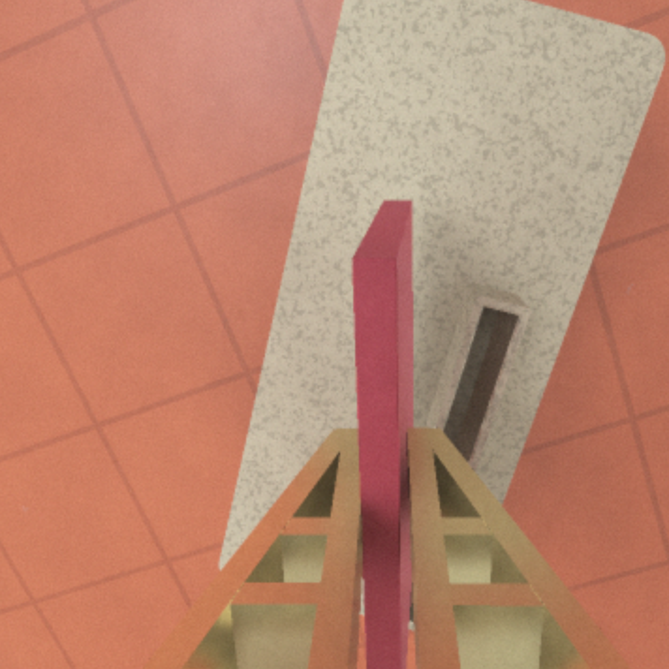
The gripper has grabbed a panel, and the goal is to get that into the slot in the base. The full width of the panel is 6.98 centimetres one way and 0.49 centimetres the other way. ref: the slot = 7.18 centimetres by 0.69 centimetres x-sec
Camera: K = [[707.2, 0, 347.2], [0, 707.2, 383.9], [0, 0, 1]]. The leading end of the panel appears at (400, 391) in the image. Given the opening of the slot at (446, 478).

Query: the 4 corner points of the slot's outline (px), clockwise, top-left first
(484, 306), (519, 316), (414, 623), (383, 615)
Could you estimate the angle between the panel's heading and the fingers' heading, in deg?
3.8
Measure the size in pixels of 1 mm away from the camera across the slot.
4.4
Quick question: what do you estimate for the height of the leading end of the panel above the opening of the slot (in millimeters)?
6
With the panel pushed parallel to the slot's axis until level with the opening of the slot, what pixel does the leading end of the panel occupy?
(399, 380)
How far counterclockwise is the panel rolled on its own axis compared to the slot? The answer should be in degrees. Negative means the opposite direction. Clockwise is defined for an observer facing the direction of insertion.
+16.0
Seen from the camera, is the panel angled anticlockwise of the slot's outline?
Yes
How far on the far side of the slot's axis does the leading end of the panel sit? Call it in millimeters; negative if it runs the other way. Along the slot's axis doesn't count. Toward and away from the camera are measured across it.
-22
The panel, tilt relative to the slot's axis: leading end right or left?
right
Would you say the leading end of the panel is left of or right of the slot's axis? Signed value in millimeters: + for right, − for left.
-7
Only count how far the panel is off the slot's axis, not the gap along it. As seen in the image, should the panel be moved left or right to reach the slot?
Right
